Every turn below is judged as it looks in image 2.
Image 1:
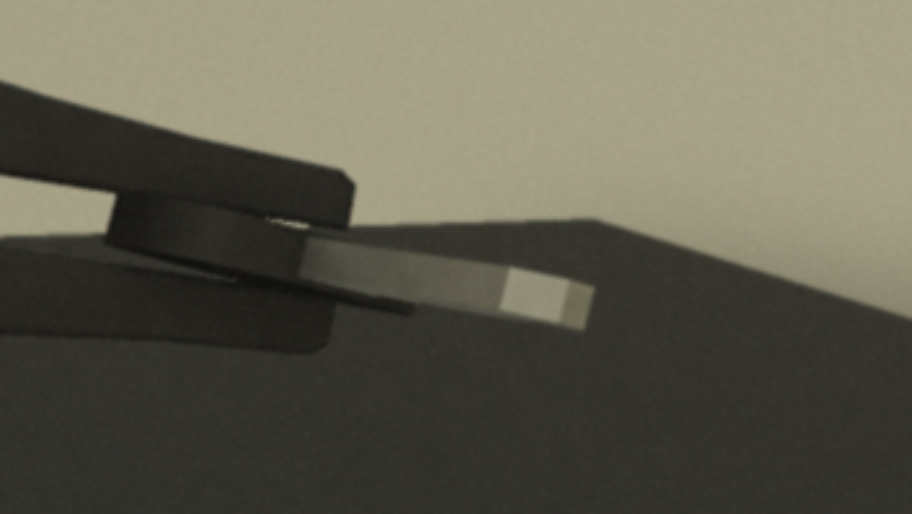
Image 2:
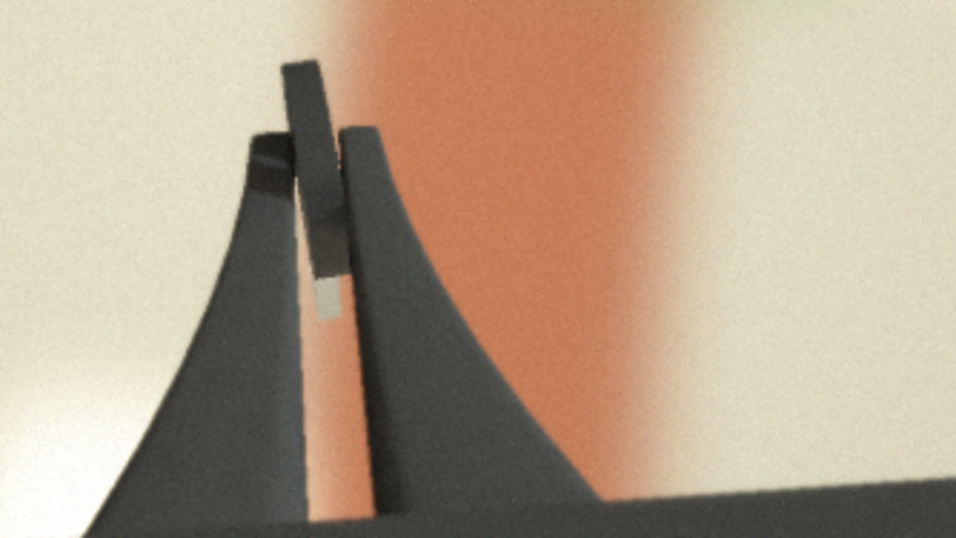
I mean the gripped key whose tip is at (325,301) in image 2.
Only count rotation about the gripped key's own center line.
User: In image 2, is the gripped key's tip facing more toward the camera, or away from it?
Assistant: away
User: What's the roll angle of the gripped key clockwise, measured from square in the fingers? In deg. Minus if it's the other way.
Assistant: -6
